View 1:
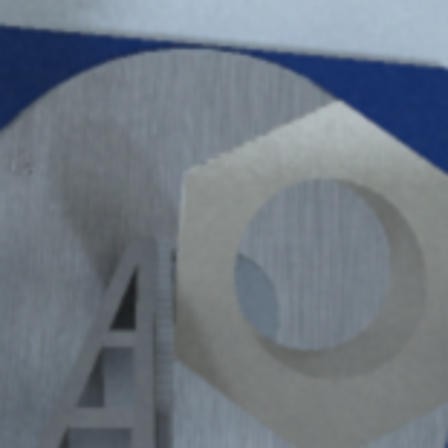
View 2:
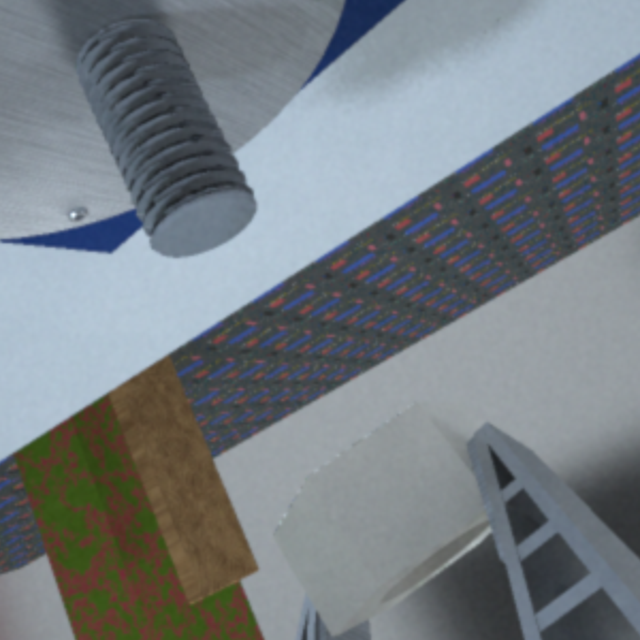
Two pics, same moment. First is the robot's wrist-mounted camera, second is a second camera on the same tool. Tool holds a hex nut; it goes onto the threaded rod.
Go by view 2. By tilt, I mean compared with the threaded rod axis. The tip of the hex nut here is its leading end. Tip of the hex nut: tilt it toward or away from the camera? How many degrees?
Toward, 11°

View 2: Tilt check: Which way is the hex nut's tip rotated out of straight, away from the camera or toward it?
The tip is rotated 11° away from the camera.
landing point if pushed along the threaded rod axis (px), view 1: (205, 257)

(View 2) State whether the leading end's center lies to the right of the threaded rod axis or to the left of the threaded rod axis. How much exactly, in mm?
right, 7.2 mm

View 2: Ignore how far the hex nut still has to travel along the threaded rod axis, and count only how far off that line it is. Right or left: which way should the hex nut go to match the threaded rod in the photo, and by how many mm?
Left, 7.2 mm
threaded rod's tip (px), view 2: (207, 228)
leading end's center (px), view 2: (369, 466)
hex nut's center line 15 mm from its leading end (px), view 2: (428, 549)
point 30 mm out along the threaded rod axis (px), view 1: (287, 326)
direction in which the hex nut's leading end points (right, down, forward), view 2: [-0.53, -0.70, 0.47]

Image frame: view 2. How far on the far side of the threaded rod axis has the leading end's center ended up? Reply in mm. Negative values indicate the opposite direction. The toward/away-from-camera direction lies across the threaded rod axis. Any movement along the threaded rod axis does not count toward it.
5.6

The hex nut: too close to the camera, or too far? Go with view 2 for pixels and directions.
Too far
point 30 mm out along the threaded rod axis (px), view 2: (281, 386)
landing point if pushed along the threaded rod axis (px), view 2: (250, 223)
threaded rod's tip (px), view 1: (224, 312)
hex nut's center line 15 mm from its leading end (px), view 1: (327, 274)
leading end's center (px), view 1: (308, 261)

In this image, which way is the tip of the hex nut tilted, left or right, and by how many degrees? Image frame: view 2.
Left, 9 degrees
